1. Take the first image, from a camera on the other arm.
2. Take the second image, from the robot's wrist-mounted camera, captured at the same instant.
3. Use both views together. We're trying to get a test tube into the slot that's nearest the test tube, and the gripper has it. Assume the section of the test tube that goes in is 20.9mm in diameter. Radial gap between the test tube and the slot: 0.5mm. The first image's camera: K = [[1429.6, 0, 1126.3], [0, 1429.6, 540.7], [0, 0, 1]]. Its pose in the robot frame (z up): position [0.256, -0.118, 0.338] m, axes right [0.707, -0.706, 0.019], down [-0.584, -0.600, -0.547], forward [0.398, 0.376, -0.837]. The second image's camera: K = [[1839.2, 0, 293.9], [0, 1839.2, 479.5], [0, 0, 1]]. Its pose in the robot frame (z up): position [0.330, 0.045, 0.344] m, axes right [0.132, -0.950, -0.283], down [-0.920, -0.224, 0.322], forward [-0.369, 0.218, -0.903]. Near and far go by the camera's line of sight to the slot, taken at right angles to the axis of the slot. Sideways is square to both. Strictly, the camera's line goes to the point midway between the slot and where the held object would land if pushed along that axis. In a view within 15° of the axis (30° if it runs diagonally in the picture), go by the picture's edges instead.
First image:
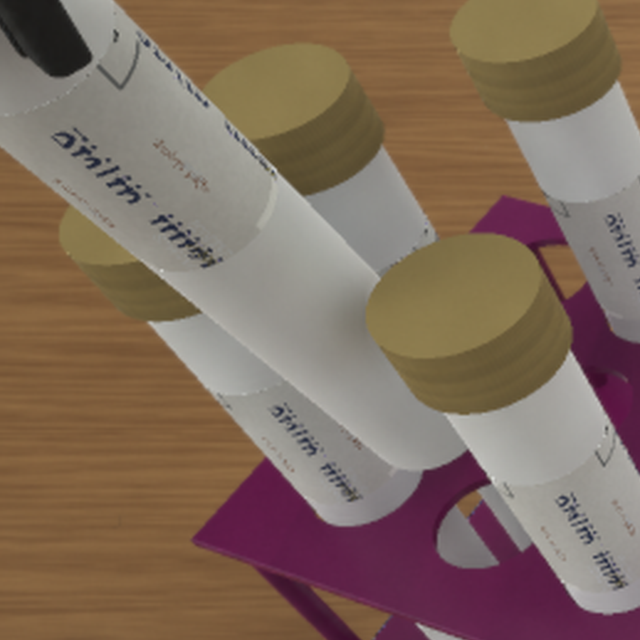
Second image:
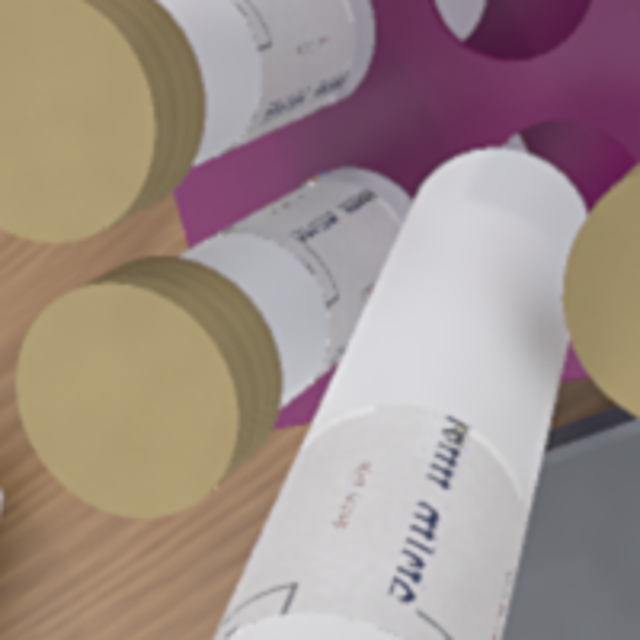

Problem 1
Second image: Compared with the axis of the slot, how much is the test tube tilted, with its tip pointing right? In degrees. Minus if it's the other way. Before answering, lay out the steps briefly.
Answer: Tip at (499, 232)
50 mm back along its center line: (428, 442)
If it were straight, that would be at (355, 351)
The difference has a component of 71.1 px right
At about 10.44 px/mm, that's 71.1 / 10.44 = 6.8 mm
Its rear end leans asin(6.8 / 50) = 8° that way, so its tip points left
Answer: -8

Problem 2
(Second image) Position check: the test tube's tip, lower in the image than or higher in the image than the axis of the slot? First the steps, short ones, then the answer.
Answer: Tip at (499, 232), slot at (563, 205)
Gap along the axis ≈ 26.9 mm
Pushed straight in, it lands at (555, 186)
Its miss has a component of 17.9 px up in the image
Scale that way ≈ 7.75 px/mm
Offset = 17.9 / 7.75 = 2.3 mm
Answer: higher

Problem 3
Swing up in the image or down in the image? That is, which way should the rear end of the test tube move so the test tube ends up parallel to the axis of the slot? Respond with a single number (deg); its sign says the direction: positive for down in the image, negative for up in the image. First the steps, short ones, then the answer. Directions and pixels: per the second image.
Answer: Tip at (499, 232)
50 mm back along its center line: (428, 442)
If it were straight, that would be at (355, 351)
The difference has a component of 85.9 px down in the image
At about 10.36 px/mm, that's 85.9 / 10.36 = 8.3 mm
Its rear end leans asin(8.3 / 50) = 10° that way, so its tip points up in the image
Answer: -10
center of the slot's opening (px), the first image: (490, 520)
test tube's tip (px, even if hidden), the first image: (431, 419)
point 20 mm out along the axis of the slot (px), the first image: (442, 455)
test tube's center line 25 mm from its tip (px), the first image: (353, 346)
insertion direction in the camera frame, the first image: [0.06, 0.57, 0.82]
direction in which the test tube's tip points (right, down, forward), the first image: [0.05, 0.38, 0.92]
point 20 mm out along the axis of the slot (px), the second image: (524, 239)
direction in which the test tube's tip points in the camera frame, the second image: [0.22, -0.50, 0.84]
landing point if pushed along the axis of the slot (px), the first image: (496, 509)

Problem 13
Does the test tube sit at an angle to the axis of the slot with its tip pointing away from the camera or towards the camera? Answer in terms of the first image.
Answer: away

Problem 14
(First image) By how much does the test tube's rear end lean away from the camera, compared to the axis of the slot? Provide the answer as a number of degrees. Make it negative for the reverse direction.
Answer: -10
